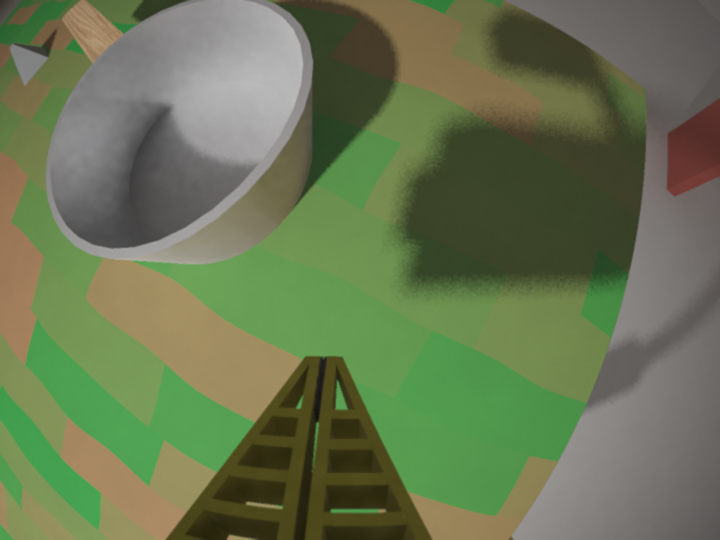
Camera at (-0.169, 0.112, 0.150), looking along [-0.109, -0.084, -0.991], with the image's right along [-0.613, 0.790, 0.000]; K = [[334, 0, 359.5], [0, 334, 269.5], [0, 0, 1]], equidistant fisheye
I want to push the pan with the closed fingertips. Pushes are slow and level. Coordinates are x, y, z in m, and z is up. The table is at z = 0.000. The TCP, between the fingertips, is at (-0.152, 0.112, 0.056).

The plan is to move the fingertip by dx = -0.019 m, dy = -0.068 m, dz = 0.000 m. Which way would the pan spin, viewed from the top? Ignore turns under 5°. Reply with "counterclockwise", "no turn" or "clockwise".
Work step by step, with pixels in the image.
The push goes from (324, 362) to (201, 179).
In the image, it goes mostly up.
The center of mass is at (183, 131). Projected to the push's height, it's at (150, 95).
The push's line passes through the center of mass.
Pushing up, through the center of mass, slides it with almost no turn.
Answer: no turn

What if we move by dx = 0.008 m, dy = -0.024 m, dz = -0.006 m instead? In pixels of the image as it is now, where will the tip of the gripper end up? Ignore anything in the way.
(249, 331)

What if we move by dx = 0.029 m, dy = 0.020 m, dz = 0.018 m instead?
(312, 501)

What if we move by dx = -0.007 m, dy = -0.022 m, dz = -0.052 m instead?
(307, 302)

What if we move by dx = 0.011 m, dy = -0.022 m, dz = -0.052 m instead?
(283, 334)

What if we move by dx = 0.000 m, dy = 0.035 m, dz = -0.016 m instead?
(413, 417)

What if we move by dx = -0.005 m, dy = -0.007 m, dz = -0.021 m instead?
(324, 330)

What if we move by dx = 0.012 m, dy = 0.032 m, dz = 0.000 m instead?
(386, 457)

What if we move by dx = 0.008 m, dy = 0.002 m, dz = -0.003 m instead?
(313, 385)
